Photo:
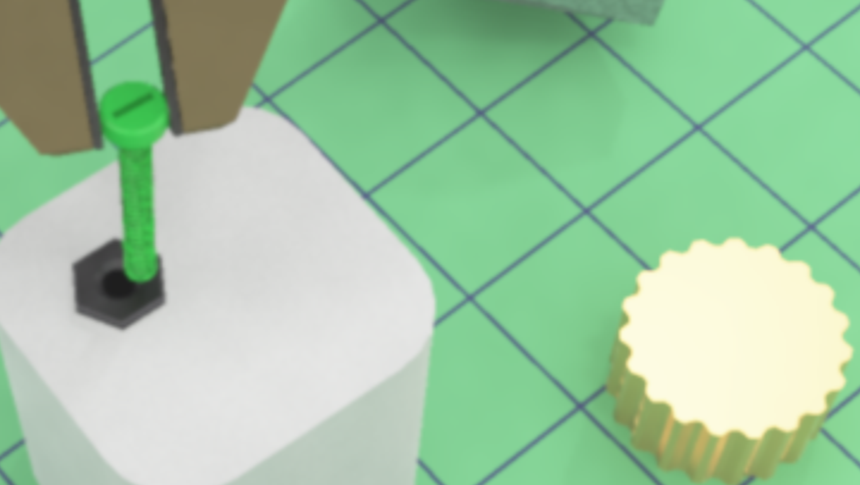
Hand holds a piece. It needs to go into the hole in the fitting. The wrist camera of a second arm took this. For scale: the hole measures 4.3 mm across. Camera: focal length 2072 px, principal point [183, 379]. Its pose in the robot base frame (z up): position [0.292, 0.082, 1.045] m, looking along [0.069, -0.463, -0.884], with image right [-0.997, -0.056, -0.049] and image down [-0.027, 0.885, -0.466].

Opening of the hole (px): [118, 279]
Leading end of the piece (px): [140, 268]
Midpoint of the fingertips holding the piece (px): [137, 140]
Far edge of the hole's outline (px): [116, 265]
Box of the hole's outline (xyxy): [100, 264, 135, 294]
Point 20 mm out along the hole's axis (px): [104, 190]
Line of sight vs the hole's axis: 31 deg
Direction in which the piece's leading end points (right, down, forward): [0.01, 0.52, 0.85]
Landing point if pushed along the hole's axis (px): [141, 276]

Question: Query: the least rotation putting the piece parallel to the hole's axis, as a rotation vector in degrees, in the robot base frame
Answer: [-4, 2, 0]

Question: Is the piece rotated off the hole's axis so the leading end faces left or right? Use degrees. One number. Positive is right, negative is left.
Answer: -3

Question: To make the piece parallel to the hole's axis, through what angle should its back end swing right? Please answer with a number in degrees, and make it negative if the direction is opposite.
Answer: -3

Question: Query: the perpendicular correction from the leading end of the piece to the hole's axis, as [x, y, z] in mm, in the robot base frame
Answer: [2.9, 0.5, 0.0]

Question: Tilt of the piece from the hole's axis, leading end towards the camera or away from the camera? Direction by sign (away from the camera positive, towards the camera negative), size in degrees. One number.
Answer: -3
